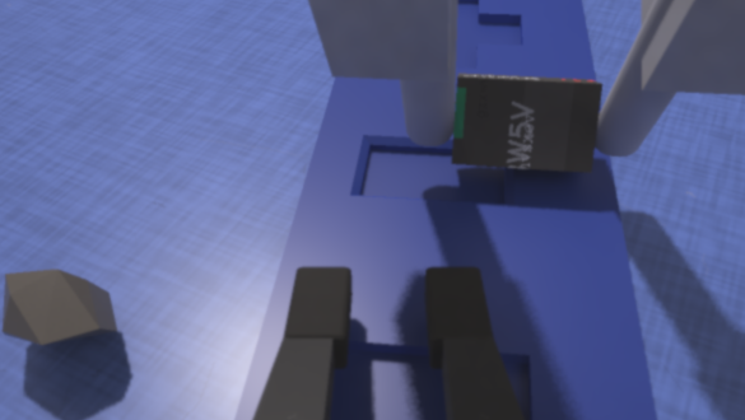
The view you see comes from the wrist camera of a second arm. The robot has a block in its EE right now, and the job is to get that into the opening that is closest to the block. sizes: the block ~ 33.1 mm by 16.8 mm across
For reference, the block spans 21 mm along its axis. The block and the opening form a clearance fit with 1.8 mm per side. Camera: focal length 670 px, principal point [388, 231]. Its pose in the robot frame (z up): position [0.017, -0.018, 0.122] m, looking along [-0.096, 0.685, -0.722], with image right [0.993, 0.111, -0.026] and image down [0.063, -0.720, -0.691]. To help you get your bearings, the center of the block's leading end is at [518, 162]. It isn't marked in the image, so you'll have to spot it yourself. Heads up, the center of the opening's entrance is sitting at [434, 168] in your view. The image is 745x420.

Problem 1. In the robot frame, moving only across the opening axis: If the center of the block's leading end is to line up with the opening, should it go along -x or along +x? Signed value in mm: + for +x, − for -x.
-21.0
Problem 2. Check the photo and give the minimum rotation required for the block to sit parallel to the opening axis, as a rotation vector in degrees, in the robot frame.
[30, 0, 0]
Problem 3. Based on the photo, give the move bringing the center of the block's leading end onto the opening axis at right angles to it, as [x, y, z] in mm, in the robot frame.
[-21.0, 1.2, 0.0]
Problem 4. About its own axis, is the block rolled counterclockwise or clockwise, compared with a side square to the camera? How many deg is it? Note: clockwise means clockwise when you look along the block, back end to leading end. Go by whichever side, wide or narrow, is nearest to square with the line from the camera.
Counterclockwise, 5°
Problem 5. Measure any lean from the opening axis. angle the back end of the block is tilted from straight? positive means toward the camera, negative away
-30°
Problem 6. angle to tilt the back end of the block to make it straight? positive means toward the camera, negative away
+30°
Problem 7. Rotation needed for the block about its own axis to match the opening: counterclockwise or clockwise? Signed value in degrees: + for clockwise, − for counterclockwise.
-1
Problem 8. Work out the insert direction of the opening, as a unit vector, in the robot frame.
[0.00, 0.00, -1.00]
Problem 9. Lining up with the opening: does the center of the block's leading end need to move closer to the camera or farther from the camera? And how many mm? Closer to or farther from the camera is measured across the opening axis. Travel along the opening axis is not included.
Farther, 0.4 mm
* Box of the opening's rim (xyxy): [358, 139, 506, 199]
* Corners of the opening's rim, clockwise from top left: [369, 139], [505, 146], [506, 199], [358, 190]
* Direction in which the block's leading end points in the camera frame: [-0.04, 0.96, 0.28]
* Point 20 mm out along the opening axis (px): [436, 104]
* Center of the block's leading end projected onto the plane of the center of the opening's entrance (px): [516, 175]
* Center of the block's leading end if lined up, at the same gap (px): [434, 155]
